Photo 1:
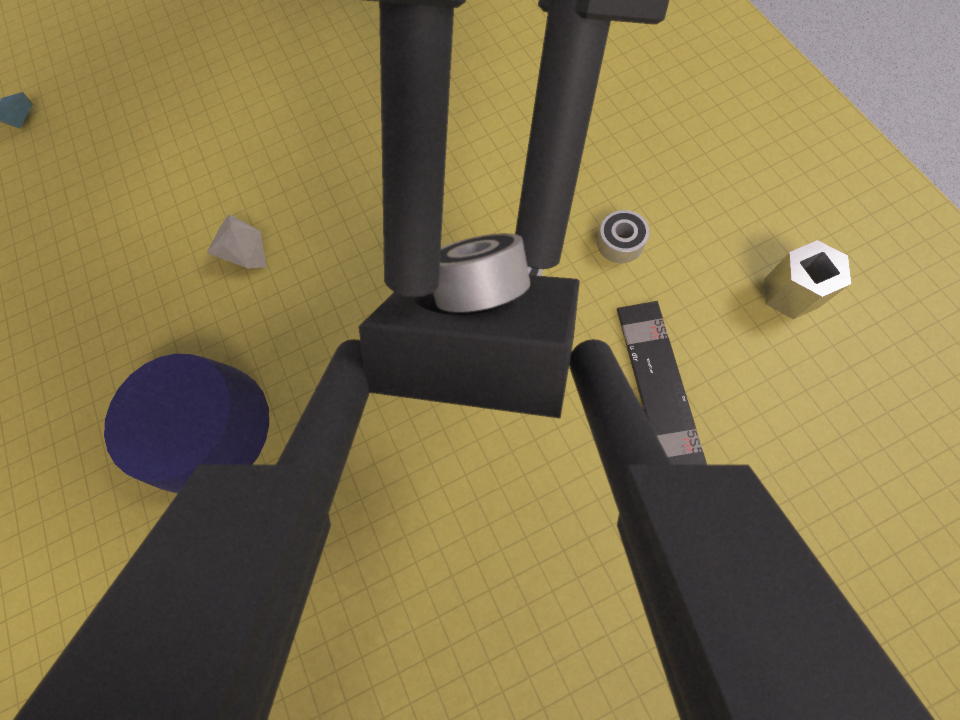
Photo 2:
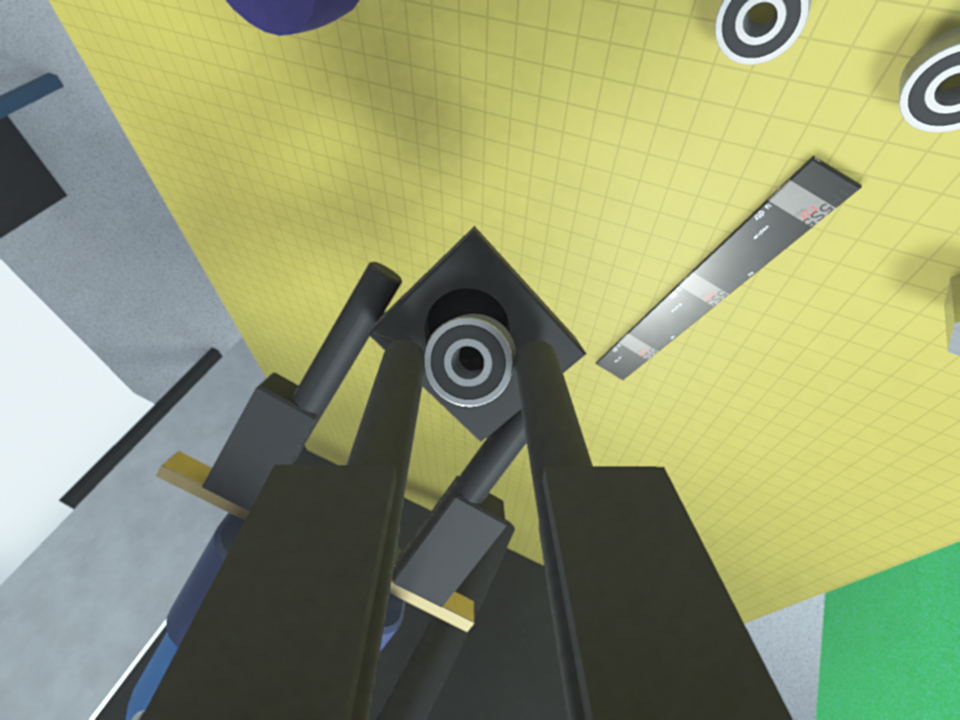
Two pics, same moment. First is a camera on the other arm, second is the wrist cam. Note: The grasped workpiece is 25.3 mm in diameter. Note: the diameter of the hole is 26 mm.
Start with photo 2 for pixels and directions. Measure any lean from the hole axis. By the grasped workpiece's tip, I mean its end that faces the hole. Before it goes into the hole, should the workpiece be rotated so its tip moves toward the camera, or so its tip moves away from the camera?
It should be rotated so its tip moves toward the camera.
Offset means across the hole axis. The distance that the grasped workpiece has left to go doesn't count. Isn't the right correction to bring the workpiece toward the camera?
Yes
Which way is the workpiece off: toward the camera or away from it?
Away from the camera, 7.0 mm.
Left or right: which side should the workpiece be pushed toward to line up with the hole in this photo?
left
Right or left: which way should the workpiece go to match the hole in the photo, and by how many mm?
Left, 2.5 mm
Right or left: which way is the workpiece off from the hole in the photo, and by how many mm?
Right, 2.5 mm
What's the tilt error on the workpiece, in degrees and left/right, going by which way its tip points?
9° right
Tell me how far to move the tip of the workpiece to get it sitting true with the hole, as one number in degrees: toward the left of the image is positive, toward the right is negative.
9°
